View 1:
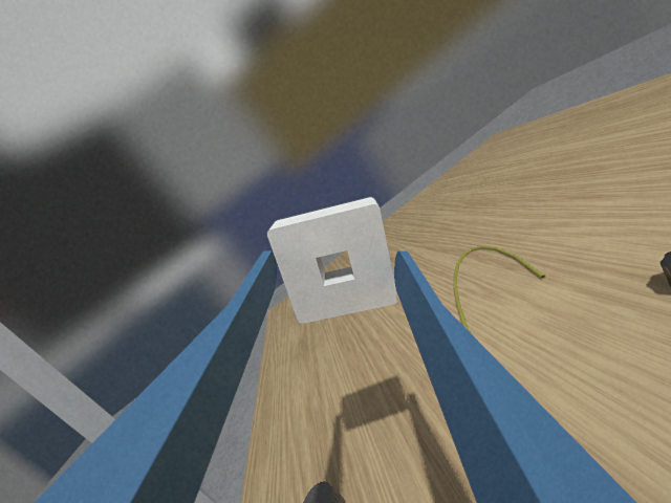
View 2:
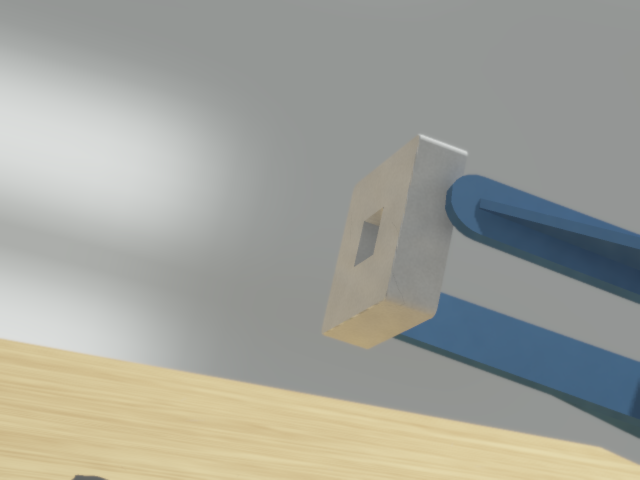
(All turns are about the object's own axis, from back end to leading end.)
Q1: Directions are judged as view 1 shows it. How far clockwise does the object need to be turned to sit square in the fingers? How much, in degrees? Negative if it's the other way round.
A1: 14
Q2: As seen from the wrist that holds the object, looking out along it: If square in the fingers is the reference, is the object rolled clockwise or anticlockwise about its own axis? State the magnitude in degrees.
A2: Anticlockwise, 14°
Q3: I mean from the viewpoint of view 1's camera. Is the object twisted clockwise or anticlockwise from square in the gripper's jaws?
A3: Anticlockwise
